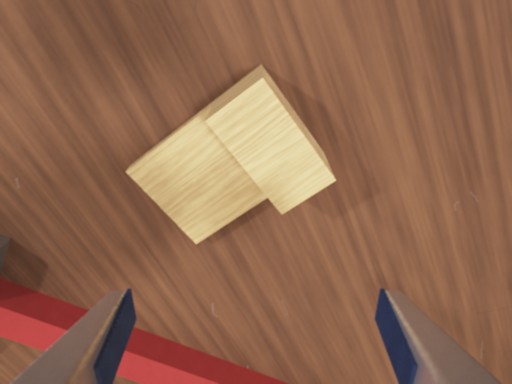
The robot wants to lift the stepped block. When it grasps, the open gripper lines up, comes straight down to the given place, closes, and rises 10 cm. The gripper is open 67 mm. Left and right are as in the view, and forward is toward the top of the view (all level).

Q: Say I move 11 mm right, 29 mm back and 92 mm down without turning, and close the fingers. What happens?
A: The fingers miss it, and close on air.

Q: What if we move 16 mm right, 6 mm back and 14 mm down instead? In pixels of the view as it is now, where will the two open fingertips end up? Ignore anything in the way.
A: [199, 286] and [411, 286]

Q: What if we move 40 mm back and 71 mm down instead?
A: [186, 263] and [324, 263]

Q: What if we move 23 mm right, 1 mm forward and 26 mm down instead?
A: [222, 247] and [422, 247]

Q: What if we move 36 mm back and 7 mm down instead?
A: [155, 371] and [355, 371]

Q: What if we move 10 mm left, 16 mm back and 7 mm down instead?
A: [116, 326] and [332, 326]

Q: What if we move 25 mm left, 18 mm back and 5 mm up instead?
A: [49, 365] and [284, 364]

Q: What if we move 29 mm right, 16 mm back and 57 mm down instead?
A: [245, 238] and [402, 238]
